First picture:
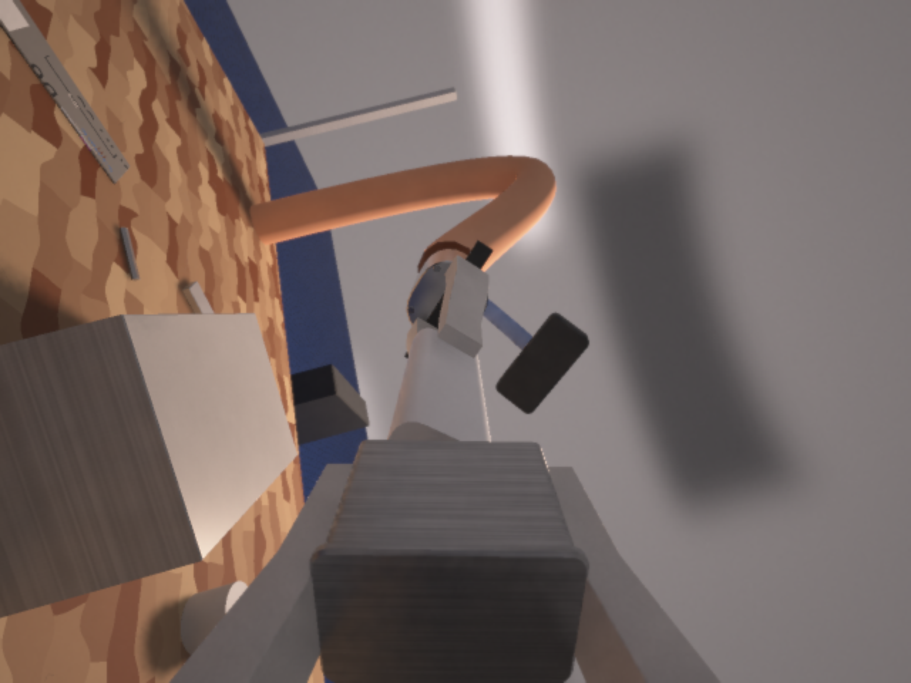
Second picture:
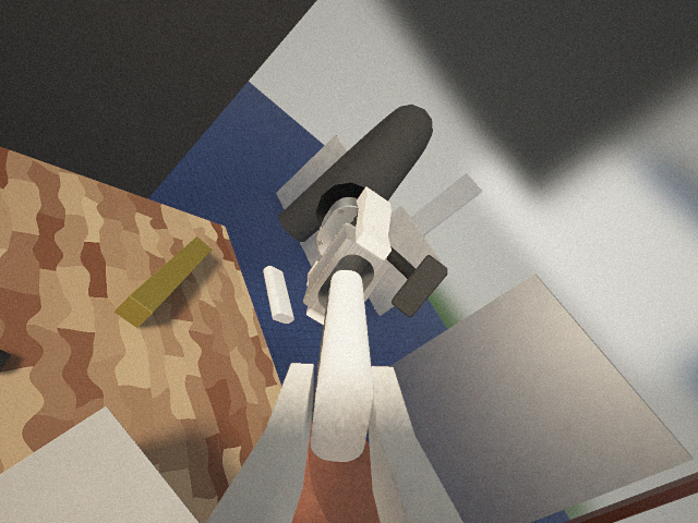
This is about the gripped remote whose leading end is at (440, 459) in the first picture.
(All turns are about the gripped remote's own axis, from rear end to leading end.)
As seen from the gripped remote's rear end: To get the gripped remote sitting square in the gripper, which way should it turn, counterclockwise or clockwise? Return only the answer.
Counterclockwise
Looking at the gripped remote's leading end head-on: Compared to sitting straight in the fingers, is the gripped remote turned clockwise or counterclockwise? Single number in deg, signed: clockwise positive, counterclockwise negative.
-4
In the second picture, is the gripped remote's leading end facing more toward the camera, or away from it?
Away
